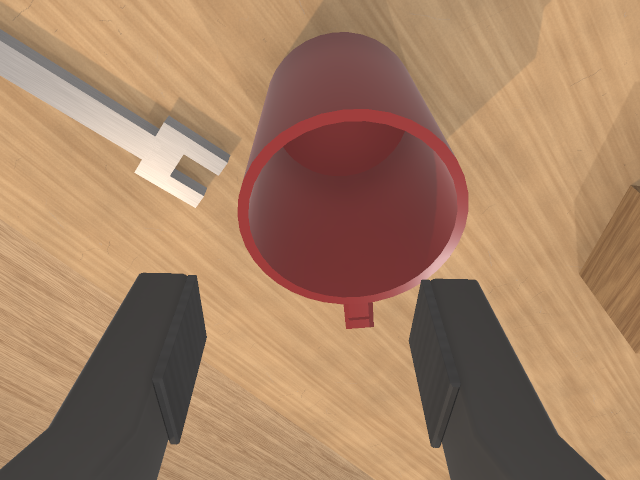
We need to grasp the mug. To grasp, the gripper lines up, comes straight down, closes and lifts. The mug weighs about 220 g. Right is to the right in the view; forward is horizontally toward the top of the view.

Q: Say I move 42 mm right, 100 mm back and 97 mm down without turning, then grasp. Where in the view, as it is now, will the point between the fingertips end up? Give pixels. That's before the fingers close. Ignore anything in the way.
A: (401, 318)

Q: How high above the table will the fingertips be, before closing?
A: 64 mm

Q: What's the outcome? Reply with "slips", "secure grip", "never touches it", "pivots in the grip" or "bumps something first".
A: never touches it

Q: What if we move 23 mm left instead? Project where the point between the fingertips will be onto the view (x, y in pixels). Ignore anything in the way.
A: (183, 309)

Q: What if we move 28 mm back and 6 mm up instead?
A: (310, 427)
